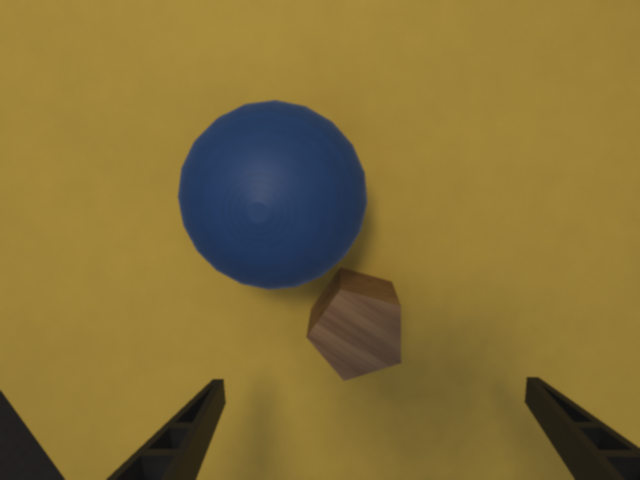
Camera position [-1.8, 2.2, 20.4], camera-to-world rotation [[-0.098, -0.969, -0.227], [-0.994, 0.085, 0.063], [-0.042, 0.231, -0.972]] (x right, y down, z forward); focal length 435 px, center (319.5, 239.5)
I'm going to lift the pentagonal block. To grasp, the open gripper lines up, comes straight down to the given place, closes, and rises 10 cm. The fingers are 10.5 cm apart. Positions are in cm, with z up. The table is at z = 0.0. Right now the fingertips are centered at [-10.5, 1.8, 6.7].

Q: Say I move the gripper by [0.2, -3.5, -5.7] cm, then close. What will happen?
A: A finger hits the pentagonal block on the way in.

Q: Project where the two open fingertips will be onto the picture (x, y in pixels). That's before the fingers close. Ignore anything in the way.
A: [325, 314] and [550, 311]

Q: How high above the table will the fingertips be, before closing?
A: 1.0 cm

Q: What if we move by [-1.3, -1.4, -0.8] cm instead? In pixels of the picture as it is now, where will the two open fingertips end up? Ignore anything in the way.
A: [270, 406] and [554, 405]

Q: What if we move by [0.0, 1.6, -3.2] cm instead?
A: [208, 350] and [455, 348]

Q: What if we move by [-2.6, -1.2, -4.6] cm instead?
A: [283, 382] and [510, 381]
